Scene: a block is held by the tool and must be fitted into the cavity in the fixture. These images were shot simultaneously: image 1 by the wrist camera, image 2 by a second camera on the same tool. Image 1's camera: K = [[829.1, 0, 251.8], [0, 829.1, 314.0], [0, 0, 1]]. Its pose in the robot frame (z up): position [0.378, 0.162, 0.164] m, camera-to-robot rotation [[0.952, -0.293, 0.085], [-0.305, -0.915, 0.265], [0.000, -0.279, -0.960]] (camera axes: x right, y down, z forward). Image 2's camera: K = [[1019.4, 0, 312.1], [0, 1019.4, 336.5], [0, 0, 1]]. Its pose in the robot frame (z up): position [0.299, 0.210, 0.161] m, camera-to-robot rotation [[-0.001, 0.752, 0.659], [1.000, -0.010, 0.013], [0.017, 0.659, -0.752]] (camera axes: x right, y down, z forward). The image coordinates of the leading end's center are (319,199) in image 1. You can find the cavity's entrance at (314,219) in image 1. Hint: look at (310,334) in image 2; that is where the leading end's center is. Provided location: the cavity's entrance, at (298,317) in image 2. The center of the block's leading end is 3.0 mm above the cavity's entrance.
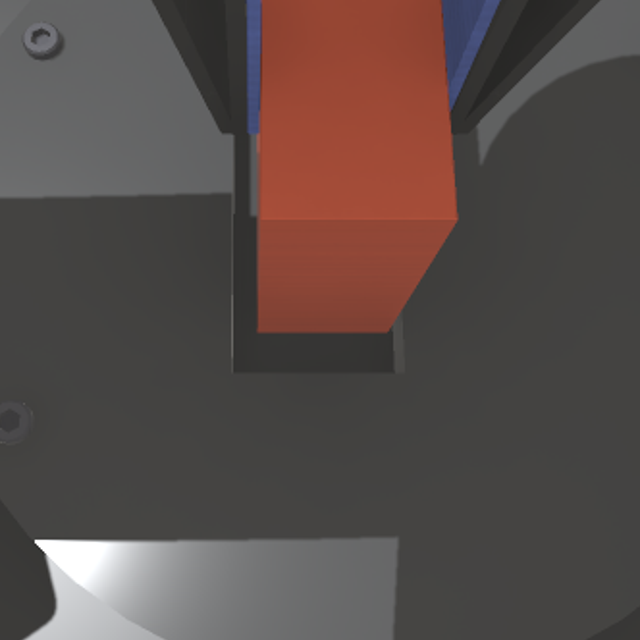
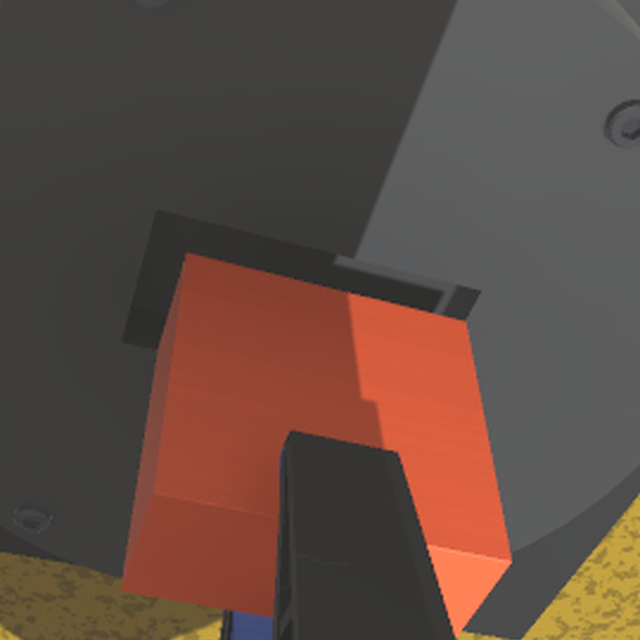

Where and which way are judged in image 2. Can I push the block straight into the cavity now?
Yes. It's lined up and straight, so push it straight in.
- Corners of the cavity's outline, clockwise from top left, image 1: (233,80), (389,80), (405,373), (231,373)
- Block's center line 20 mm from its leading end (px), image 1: (330,141)
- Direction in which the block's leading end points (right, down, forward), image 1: [0.00, 0.27, 0.96]
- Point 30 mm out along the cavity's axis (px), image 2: (299,456)
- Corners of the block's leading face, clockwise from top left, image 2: (186,251), (465,320), (418,407), (158,348)
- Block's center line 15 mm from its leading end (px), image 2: (311,401)
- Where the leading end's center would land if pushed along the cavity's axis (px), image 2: (310,322)
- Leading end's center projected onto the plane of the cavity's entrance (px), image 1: (317,206)
